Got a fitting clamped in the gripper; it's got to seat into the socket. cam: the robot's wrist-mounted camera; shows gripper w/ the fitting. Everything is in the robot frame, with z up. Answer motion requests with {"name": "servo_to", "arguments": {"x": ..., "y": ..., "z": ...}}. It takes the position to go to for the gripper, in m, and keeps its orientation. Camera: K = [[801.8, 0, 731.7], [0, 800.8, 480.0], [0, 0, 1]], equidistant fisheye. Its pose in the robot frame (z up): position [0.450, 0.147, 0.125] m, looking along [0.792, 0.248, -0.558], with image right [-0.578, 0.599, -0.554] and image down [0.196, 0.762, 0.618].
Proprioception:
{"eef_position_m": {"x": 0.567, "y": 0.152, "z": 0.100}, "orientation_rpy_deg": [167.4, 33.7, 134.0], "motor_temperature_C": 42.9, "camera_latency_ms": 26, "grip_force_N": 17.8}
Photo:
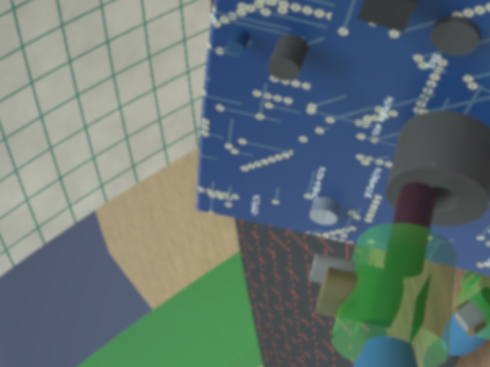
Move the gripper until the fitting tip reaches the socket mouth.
{"name": "servo_to", "arguments": {"x": 0.574, "y": 0.152, "z": 0.093}}
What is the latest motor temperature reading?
42.9 C
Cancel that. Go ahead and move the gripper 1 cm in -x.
{"name": "servo_to", "arguments": {"x": 0.557, "y": 0.152, "z": 0.100}}
